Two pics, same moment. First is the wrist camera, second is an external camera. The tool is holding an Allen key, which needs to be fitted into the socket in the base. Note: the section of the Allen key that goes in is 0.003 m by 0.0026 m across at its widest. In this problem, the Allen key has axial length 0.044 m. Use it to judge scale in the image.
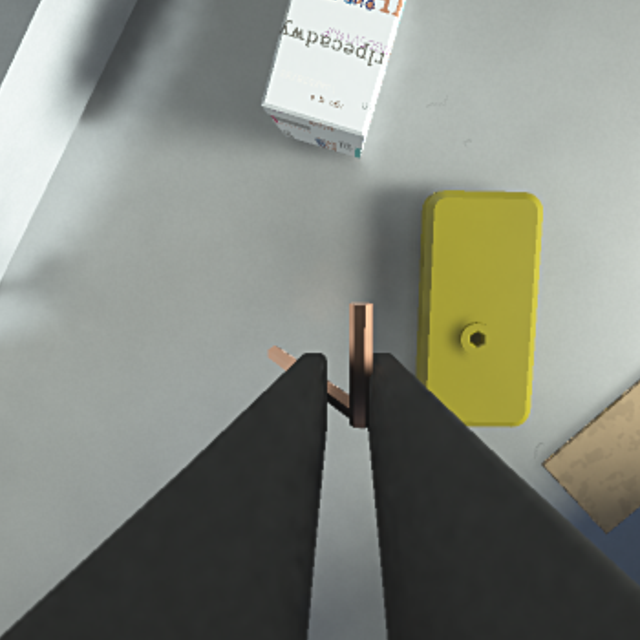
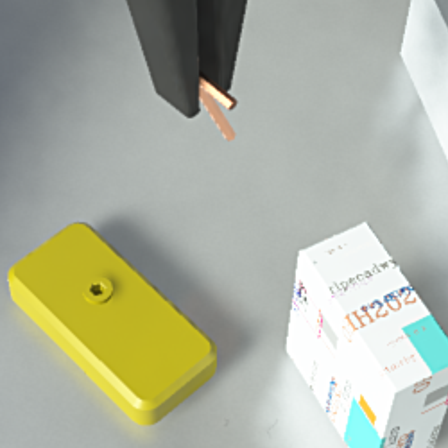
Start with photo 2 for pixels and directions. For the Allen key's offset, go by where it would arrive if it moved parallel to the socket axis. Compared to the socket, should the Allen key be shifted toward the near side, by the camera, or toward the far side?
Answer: Toward the near side, 28.4 mm.
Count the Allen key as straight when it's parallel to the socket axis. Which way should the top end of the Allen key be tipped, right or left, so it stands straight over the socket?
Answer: It should be tipped right.
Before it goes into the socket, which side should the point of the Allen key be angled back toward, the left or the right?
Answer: It should be angled back toward the left.
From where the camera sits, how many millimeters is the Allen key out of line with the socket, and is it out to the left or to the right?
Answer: 34.3 mm, to the right
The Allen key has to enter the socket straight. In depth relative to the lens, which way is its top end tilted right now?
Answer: Toward the lens
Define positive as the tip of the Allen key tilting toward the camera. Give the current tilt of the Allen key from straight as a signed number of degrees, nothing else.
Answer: -15
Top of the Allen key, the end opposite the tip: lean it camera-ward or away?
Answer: Away
